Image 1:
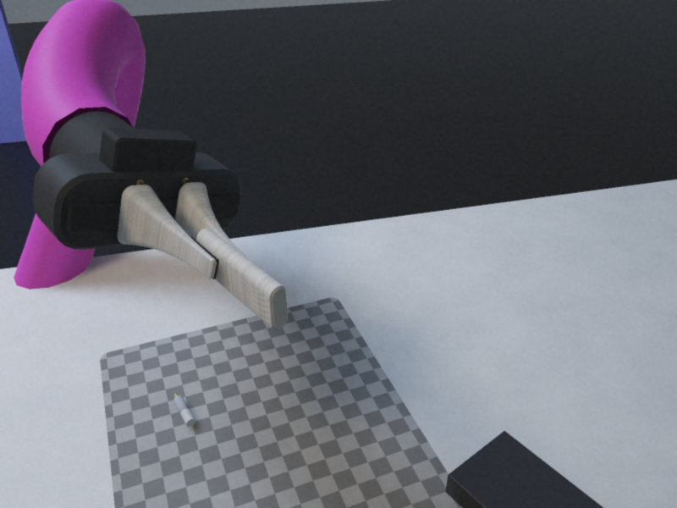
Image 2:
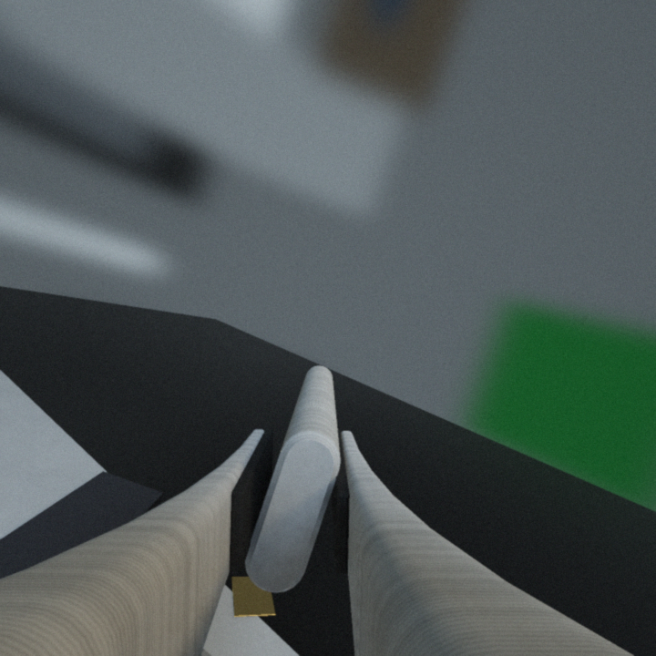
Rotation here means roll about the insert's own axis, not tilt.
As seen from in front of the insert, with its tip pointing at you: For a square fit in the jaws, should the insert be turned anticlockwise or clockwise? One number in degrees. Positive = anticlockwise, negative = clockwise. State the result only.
-17
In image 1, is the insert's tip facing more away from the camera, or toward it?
Toward
